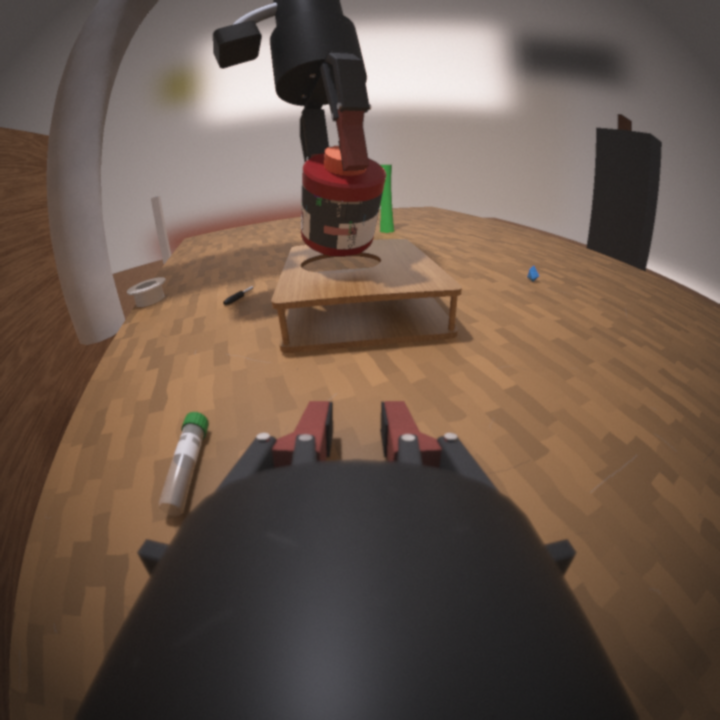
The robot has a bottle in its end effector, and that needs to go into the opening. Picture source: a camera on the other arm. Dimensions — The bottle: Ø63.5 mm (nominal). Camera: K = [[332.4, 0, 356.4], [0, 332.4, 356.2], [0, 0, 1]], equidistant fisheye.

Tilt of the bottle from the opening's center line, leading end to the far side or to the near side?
Far side
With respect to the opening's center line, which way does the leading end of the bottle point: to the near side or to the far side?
Far side
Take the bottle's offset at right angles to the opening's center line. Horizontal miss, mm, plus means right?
-1.7 mm
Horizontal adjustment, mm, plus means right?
1.7 mm
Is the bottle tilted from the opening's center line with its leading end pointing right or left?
Left
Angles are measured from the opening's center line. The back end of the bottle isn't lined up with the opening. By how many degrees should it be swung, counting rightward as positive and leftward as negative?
-8.0°
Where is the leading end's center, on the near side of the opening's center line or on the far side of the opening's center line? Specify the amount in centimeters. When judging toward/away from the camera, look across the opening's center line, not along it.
Unclear from this view: probably between 0.70 cm to the near side and 0.80 cm to the far side. I'd look again from closer, or from another side.
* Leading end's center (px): (337, 235)
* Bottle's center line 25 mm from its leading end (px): (339, 211)
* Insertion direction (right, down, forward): [0.05, 0.85, 0.52]
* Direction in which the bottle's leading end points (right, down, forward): [-0.13, 0.54, 0.83]
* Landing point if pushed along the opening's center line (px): (338, 259)
